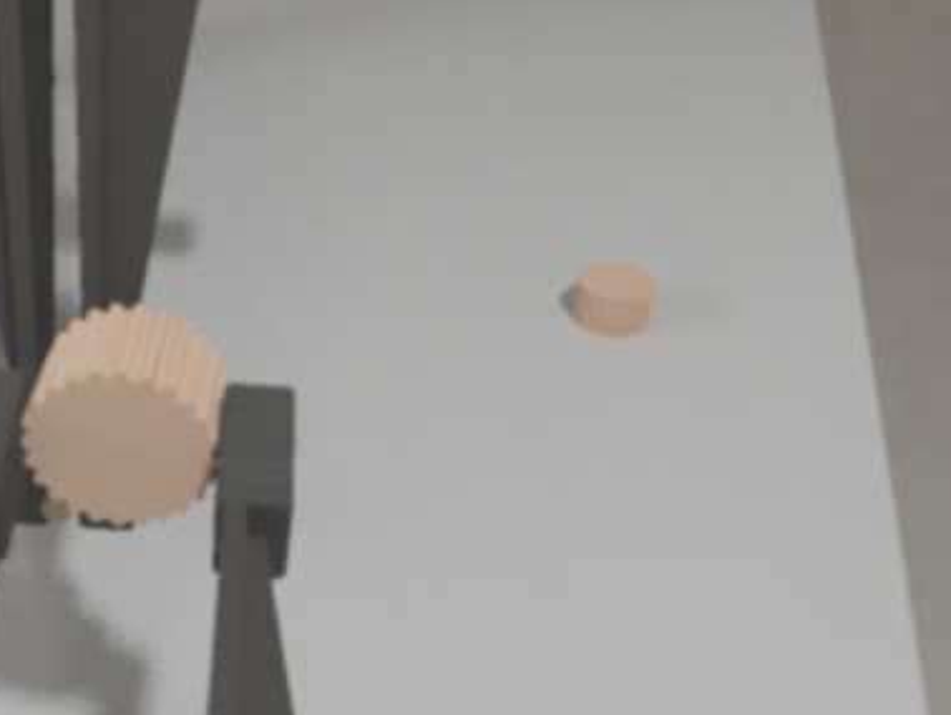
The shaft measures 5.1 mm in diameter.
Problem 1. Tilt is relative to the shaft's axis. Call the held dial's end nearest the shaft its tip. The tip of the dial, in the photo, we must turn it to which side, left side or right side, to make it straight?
left
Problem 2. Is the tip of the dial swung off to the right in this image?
Yes.
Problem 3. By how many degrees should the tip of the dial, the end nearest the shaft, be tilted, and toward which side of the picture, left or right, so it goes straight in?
2° to the left
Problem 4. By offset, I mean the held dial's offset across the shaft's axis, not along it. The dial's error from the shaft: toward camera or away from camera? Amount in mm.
Toward camera, 32 mm.
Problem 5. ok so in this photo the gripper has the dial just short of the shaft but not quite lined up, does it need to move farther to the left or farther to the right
farther to the left
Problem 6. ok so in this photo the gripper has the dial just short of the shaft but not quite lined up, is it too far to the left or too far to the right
too far to the right
